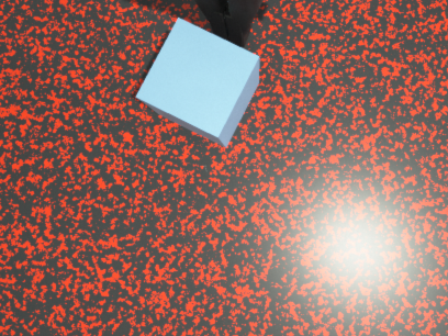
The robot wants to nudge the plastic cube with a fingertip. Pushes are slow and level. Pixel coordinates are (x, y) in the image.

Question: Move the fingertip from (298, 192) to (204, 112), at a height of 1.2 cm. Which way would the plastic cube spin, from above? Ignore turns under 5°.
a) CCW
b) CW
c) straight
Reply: b
